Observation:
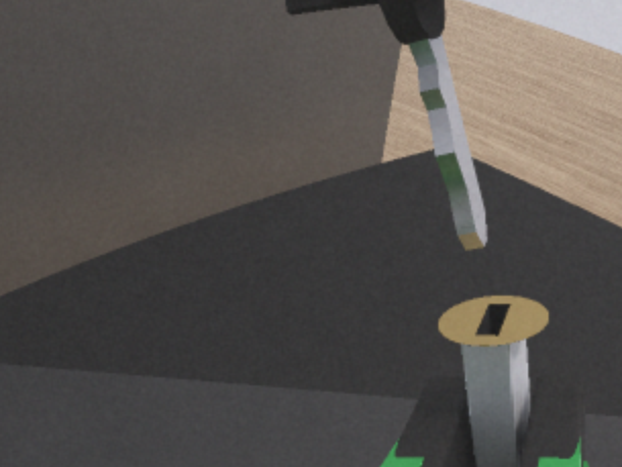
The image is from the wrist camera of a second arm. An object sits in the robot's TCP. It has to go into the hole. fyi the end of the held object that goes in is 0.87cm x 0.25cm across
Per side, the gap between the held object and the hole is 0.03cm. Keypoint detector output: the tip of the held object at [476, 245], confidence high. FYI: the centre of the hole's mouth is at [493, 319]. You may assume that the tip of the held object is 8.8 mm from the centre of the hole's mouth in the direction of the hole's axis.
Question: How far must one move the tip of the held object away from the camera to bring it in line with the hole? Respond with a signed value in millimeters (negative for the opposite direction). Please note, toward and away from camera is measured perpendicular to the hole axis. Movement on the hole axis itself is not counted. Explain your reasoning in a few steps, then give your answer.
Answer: Tip at [476, 245], hole at [493, 319]
Gap along the axis ≈ 8.8 mm
Pushed straight in, it lands at [481, 304]
Its miss has a component of 15.8 px away from the camera
Scale that way ≈ 3.21 px/mm
Offset = 15.8 / 3.21 = 4.9 mm
Answer: -4.9
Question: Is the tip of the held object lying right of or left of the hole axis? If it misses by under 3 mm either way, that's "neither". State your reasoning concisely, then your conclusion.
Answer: Tip at [476, 245], hole at [493, 319]
Gap along the axis ≈ 8.8 mm
Pushed straight in, it lands at [481, 304]
Its miss has a component of 10.3 px left
Scale that way ≈ 7.41 px/mm
Offset = 10.3 / 7.41 = 1.4 mm
Answer: neither
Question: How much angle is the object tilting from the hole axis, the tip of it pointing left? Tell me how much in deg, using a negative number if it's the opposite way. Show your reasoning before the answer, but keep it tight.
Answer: Tip at [476, 245]
30 mm back along its center line: [420, 24]
If it were straight, that would be at [460, 18]
The difference has a component of 40.5 px left
At about 8.29 px/mm, that's 40.5 / 8.29 = 4.9 mm
Its rear end leans asin(4.9 / 30) = 9° that way, so its tip points right
Answer: -9
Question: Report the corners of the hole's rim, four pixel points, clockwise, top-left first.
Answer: [488, 304], [510, 304], [498, 336], [474, 336]
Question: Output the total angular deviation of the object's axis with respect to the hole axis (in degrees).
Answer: 9°
